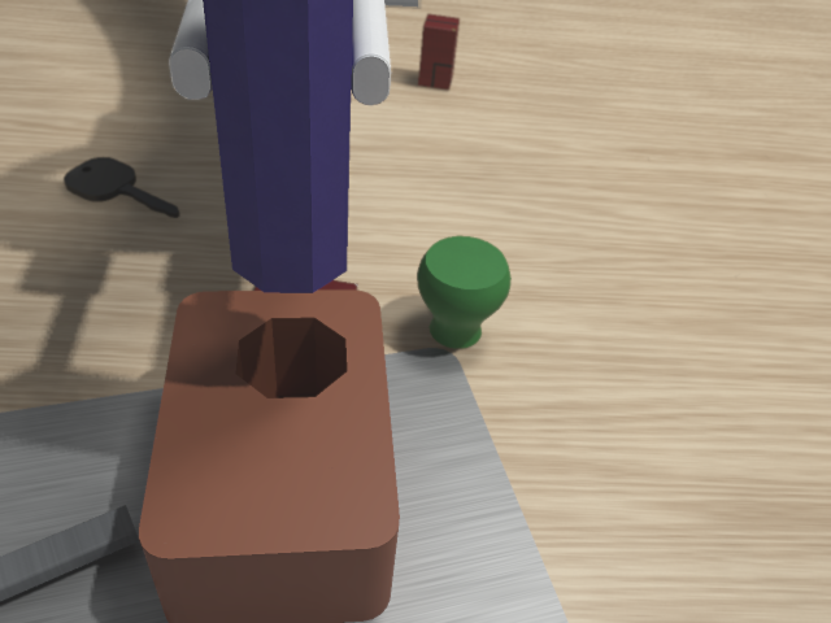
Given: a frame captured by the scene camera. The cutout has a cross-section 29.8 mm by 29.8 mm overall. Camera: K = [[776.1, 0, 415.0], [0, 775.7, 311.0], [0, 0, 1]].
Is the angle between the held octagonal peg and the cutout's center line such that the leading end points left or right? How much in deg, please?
0°
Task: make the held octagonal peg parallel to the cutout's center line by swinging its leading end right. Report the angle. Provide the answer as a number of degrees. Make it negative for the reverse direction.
0
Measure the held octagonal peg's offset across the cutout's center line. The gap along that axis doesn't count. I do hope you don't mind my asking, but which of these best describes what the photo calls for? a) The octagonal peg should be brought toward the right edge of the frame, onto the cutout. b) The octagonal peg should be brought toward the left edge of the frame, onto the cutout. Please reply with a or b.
b
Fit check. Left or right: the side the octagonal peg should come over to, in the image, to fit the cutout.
Left
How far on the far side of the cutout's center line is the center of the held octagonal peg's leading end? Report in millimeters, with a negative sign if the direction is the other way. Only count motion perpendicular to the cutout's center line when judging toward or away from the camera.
-0.3
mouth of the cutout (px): (292,355)
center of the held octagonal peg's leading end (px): (291,259)
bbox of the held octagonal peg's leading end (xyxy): [238, 228, 341, 293]
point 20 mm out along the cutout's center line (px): (289,303)
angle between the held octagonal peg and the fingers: 88°
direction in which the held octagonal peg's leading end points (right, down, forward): [-0.08, 0.73, 0.68]
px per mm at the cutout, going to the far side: 2.7
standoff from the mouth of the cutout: 35.1 mm
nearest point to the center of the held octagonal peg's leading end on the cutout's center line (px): (287,258)
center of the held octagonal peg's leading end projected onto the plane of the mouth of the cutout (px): (295,356)
